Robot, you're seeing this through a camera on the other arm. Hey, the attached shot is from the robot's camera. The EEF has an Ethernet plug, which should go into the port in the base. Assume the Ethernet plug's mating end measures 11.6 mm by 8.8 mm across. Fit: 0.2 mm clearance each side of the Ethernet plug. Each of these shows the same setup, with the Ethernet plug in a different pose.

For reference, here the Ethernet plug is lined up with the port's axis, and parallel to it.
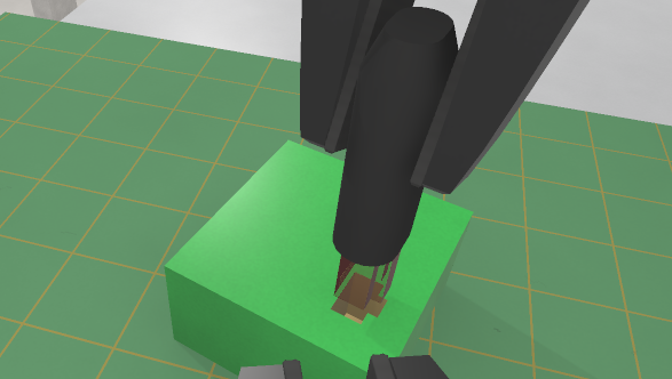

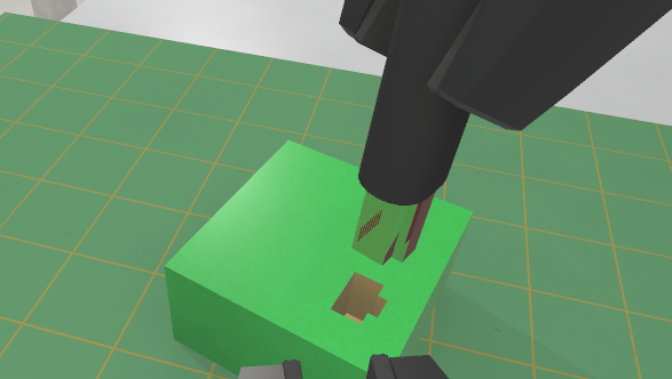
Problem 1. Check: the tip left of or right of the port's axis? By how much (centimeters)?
0.22 cm right
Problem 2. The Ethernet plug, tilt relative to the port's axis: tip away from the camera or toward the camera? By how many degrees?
5.9° toward
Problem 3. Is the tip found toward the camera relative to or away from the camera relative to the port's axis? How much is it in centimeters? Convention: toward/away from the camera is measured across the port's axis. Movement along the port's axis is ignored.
0.06 cm toward
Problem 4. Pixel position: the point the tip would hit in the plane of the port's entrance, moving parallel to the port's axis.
(367,301)
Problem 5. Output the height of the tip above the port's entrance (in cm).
1.82

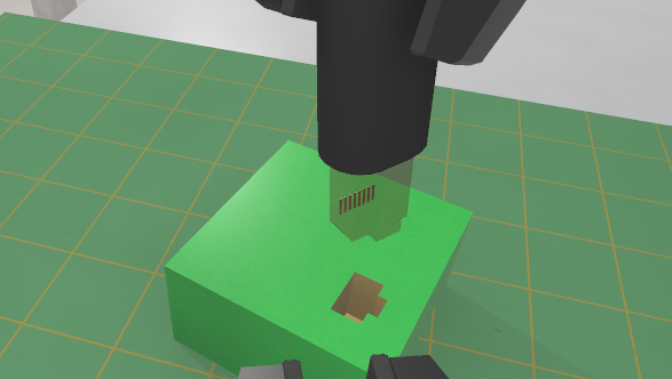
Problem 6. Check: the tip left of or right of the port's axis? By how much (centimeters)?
0.13 cm left
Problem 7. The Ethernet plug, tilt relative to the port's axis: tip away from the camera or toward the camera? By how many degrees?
2.2° toward
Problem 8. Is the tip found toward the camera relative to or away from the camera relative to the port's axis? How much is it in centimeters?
0.45 cm toward
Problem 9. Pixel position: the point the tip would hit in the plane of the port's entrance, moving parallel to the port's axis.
(348,312)
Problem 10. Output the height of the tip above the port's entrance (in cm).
2.69

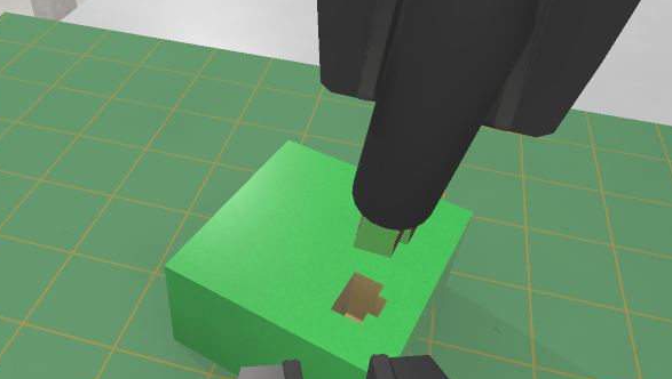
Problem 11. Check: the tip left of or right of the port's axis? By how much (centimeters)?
0.08 cm right
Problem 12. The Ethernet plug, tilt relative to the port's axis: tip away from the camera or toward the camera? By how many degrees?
17.6° away
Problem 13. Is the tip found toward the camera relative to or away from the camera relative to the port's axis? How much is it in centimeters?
0.42 cm toward
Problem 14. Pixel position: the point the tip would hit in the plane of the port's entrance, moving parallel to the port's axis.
(358,313)
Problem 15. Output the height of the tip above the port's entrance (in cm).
2.61

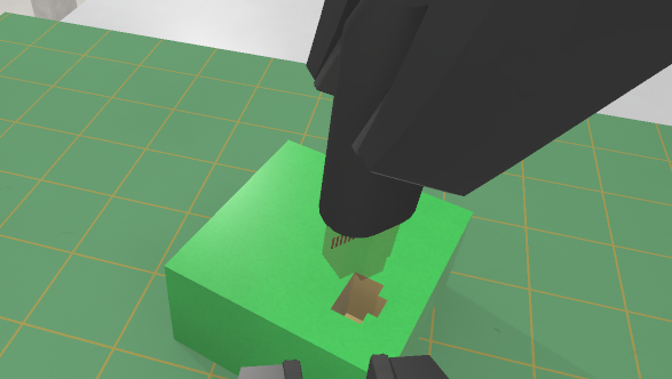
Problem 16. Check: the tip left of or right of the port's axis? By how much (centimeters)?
0.21 cm left
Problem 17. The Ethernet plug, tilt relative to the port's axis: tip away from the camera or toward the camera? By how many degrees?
6.3° away
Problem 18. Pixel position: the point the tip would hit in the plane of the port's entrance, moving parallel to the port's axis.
(347,295)
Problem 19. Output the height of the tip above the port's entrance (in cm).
1.26

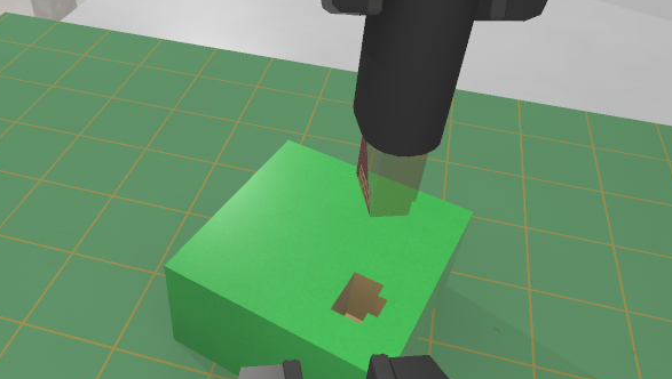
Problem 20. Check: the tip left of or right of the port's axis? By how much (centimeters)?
0.00 cm
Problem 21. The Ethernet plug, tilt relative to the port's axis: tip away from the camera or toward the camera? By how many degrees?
0.2° toward
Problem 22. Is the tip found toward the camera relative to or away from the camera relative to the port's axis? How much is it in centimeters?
0.01 cm away
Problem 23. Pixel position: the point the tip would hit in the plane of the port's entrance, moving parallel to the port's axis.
(357,296)
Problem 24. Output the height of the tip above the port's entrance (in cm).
2.91

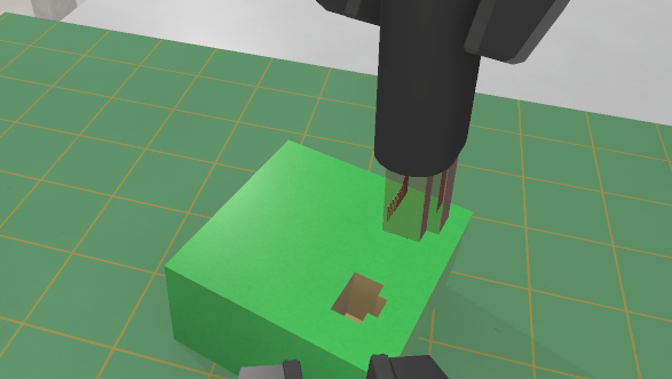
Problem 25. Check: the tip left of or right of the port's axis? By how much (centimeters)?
0.63 cm right
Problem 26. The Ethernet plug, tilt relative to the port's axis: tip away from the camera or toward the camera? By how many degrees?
1.5° toward
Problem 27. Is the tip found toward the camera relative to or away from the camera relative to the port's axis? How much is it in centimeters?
0.08 cm toward
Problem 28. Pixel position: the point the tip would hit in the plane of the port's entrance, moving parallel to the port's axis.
(386,308)
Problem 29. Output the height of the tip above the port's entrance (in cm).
2.65

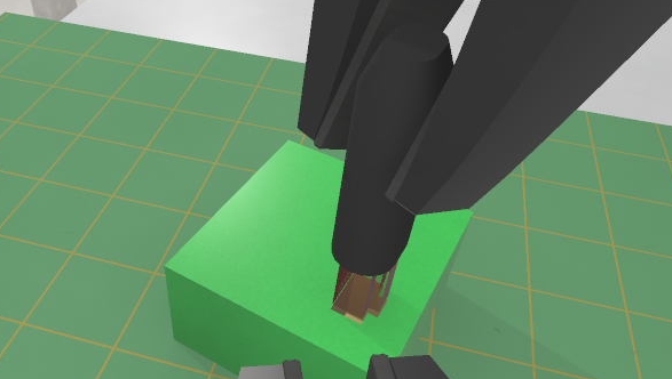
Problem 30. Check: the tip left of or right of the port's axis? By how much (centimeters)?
0.00 cm
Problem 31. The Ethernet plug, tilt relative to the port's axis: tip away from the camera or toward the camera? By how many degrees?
0.2° toward
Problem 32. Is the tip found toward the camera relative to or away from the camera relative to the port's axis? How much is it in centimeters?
0.01 cm toward
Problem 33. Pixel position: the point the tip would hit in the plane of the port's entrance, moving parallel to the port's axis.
(357,297)
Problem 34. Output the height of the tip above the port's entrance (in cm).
0.15
